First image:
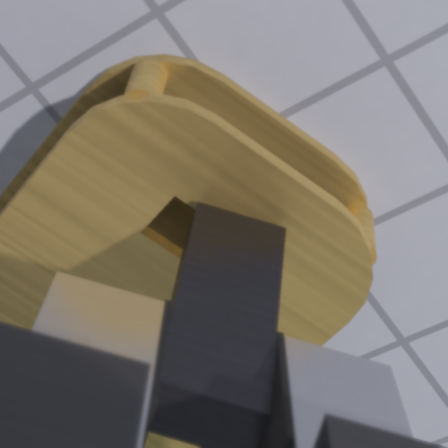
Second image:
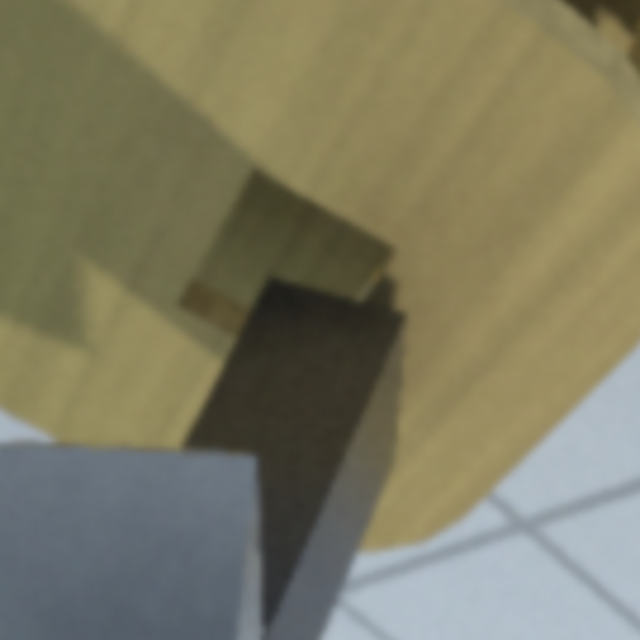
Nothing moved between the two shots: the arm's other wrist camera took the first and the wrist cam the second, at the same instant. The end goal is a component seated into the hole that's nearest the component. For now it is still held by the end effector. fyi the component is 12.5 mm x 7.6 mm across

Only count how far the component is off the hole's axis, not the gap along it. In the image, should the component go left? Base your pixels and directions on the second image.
Yes
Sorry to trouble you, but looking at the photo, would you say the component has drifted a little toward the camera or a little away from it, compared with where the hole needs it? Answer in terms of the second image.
away
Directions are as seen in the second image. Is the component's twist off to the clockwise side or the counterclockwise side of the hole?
counterclockwise
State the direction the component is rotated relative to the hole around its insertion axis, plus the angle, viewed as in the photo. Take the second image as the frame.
counterclockwise, 22°
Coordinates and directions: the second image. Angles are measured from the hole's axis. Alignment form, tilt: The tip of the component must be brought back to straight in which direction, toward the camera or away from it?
The tip must be brought back 2° toward the camera.
